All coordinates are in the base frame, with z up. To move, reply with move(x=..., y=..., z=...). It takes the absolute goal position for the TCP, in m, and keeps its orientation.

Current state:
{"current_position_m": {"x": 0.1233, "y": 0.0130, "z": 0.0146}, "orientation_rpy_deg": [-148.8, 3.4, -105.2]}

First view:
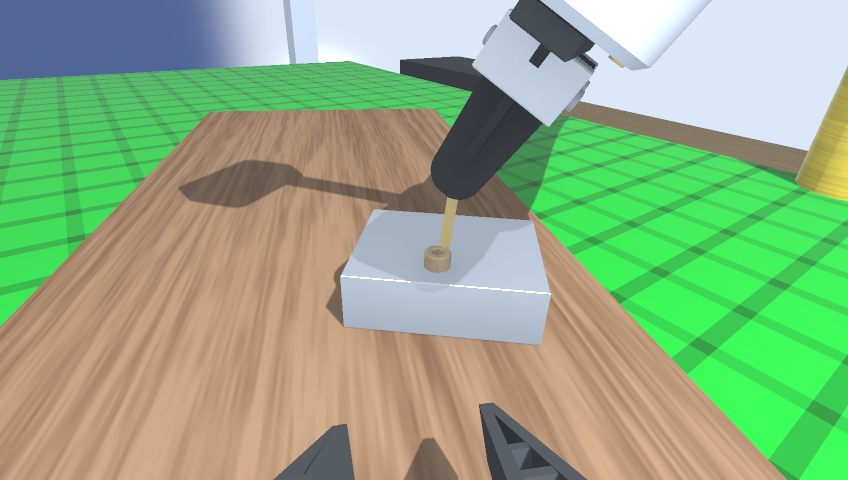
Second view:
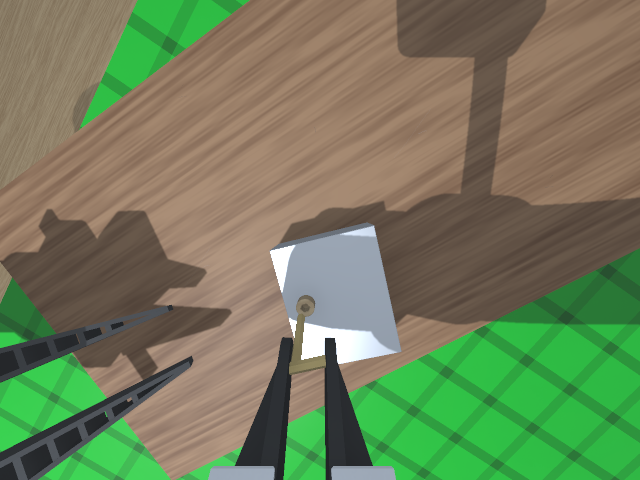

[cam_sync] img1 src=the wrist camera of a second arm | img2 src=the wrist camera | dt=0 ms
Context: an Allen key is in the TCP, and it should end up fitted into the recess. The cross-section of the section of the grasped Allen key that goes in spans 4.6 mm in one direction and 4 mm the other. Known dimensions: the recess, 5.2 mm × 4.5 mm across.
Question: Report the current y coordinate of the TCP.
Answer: 0.0130

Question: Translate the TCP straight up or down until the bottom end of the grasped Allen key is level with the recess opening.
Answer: move(x=0.1233, y=0.0130, z=0.0104)
